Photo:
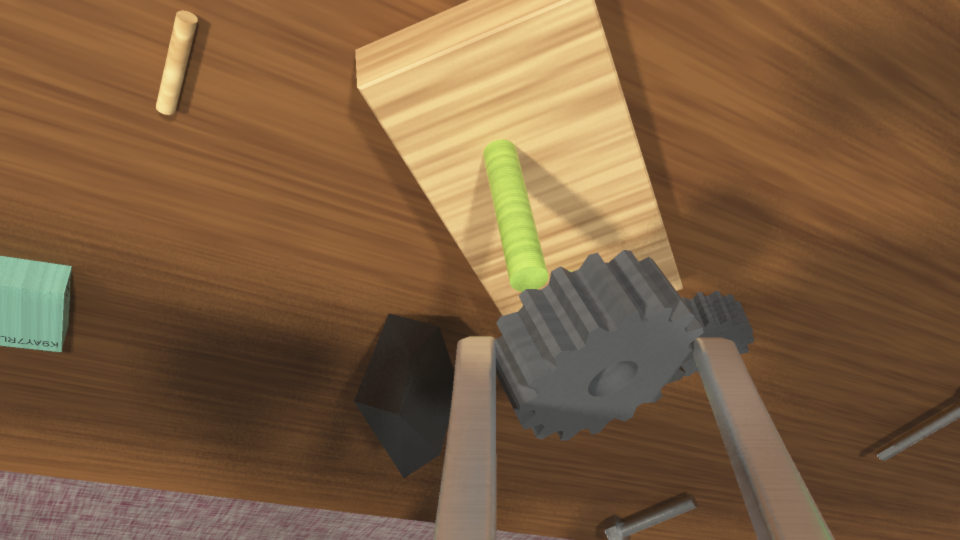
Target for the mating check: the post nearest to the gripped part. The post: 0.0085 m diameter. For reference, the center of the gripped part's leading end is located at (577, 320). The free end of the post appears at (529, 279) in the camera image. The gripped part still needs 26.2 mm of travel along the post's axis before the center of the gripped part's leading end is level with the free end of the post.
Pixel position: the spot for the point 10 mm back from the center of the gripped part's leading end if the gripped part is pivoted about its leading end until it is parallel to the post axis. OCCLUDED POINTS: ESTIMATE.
(590, 367)
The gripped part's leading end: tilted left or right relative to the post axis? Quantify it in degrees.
left, 13.9 deg
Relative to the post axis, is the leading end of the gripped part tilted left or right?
left
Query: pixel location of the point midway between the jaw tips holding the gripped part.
(594, 346)
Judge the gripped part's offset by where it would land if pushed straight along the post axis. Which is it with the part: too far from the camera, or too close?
Too close to the camera, 17 mm.
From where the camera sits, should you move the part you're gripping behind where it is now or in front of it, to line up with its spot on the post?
Behind
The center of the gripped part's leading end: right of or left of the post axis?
right
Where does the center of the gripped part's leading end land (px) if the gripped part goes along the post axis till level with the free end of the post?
(549, 217)
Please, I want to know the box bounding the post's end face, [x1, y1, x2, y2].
[509, 266, 548, 291]
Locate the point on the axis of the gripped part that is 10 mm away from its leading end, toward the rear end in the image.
(603, 363)
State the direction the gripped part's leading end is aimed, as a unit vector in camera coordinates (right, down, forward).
[-0.37, -0.69, 0.62]
